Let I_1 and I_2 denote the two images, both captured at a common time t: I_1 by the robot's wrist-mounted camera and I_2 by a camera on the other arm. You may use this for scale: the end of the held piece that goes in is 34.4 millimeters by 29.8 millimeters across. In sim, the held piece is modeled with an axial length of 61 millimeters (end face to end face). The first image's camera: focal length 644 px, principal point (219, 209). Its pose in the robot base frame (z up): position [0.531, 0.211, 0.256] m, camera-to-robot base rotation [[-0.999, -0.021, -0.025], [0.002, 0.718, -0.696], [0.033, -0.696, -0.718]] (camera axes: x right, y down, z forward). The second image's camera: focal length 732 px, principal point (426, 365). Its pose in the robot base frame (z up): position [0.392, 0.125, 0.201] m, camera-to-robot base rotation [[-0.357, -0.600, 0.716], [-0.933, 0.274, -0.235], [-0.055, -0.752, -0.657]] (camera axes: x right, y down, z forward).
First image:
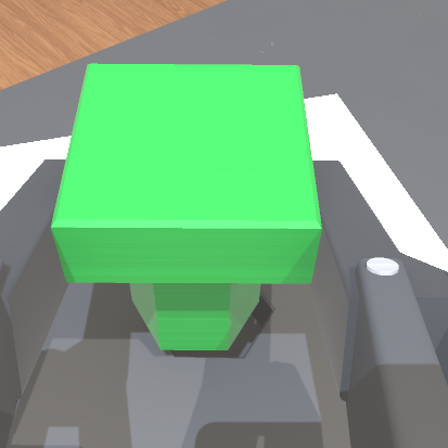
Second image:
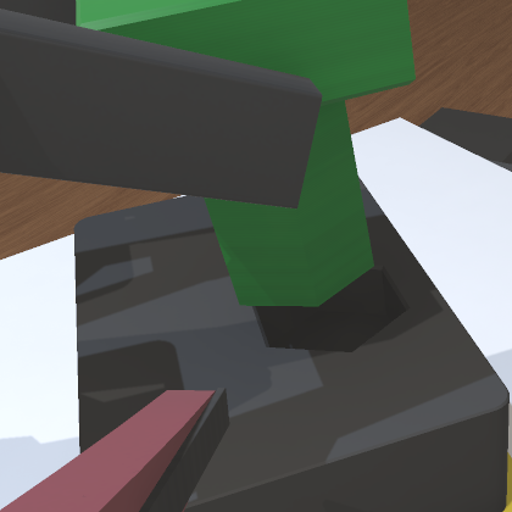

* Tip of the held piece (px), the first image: (195, 301)
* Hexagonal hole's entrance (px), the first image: (210, 307)
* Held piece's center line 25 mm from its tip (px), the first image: (193, 243)
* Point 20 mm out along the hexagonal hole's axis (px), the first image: (211, 263)
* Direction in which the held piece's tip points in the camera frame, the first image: [-0.01, 0.66, 0.75]
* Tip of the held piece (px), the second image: (299, 265)
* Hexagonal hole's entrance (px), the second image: (328, 303)
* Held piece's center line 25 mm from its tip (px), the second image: (271, 160)
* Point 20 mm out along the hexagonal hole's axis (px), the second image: (314, 226)
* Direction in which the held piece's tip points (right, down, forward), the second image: [0.10, 0.75, 0.65]
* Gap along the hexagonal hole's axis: 9.0 mm
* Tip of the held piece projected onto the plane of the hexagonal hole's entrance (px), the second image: (305, 298)
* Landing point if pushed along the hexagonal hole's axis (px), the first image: (195, 320)
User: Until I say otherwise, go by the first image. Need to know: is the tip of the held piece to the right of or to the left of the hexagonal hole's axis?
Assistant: Left
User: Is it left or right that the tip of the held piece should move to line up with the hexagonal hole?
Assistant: Right
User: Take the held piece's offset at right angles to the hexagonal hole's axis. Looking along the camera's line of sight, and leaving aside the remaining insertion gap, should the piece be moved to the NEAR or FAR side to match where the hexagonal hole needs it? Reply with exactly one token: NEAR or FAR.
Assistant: FAR
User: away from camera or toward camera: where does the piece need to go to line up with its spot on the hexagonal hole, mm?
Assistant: away from camera, 4.3 mm
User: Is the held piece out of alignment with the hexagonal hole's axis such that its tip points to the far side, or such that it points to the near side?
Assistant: Far side
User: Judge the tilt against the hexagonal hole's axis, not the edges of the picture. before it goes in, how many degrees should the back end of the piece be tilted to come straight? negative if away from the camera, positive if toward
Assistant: -3°
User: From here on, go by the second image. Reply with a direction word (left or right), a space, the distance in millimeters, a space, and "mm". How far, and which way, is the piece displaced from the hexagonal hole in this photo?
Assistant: left 4.9 mm
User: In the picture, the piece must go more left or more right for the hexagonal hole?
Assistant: More right
